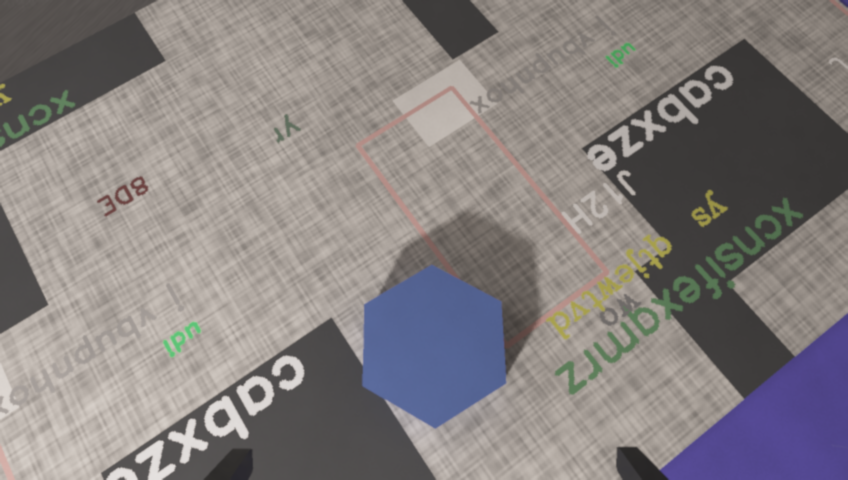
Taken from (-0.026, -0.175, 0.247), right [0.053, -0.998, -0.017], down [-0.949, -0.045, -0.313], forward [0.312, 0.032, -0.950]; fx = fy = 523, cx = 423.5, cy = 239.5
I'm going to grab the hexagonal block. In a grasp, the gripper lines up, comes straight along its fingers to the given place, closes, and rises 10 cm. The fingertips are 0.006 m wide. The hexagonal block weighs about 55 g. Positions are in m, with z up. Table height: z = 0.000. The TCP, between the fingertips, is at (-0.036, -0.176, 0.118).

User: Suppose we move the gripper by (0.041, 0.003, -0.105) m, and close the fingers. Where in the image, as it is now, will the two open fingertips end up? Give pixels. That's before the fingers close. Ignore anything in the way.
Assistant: (338, 339) and (525, 337)

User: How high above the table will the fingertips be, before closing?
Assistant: 0.013 m

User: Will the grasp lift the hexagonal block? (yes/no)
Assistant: yes
